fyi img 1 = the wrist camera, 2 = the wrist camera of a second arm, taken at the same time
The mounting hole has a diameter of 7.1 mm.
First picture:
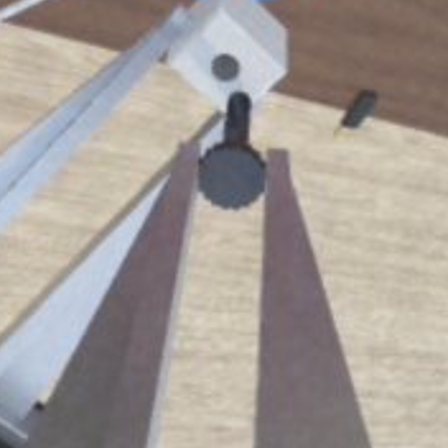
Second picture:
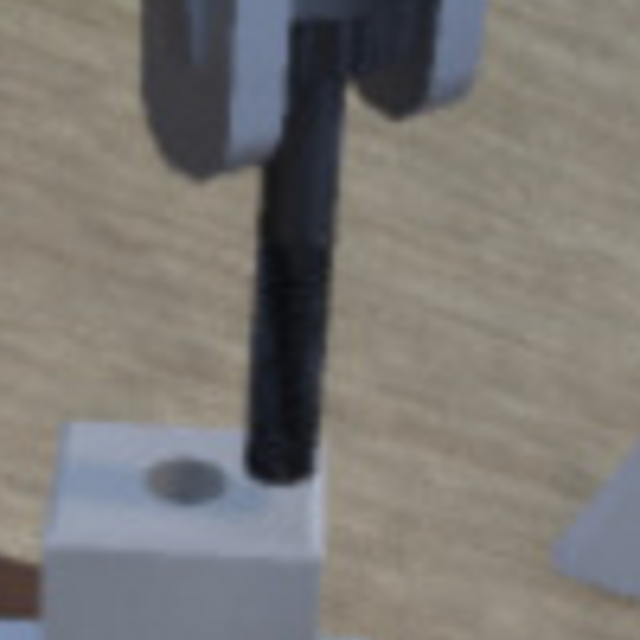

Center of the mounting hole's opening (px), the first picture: (225, 68)
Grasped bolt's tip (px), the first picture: (239, 101)
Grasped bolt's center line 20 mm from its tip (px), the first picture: (235, 139)
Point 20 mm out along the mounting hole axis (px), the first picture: (220, 102)
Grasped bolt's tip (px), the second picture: (279, 469)
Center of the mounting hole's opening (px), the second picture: (186, 481)
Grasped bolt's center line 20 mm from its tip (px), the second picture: (295, 235)
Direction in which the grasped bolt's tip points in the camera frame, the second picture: [-0.04, 0.76, 0.65]
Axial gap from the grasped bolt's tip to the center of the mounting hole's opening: 3 mm
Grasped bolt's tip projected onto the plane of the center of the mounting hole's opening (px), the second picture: (277, 504)
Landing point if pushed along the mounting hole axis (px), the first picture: (240, 96)

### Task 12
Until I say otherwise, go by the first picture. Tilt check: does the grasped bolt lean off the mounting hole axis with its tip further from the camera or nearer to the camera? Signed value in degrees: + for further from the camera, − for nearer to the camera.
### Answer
0

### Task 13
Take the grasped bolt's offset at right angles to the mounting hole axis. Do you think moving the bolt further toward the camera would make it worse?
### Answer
No

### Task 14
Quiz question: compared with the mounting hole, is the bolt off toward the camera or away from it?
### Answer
Away from it

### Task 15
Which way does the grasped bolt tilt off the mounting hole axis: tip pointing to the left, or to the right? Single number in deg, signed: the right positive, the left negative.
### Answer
0
